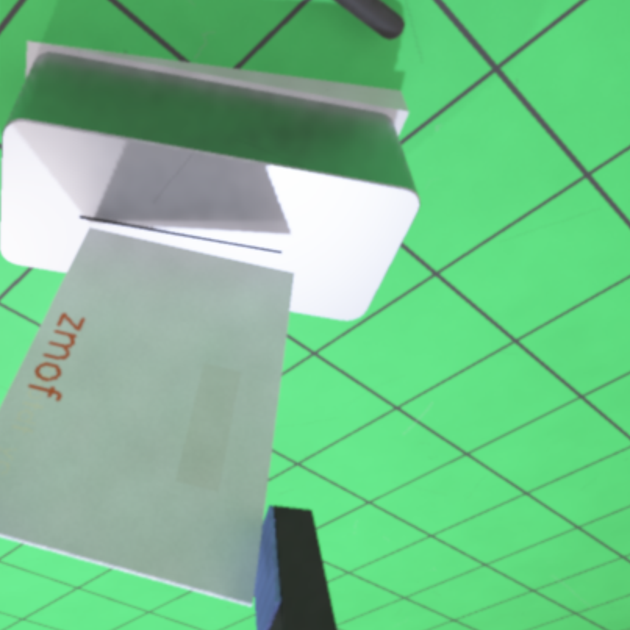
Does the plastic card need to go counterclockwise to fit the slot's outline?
No
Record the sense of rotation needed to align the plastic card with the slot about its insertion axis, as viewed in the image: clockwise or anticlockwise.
clockwise
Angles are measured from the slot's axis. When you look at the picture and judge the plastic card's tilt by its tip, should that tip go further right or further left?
The tip should go further left.
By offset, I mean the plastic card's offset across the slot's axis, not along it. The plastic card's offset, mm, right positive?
2.6 mm
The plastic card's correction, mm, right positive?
-2.6 mm
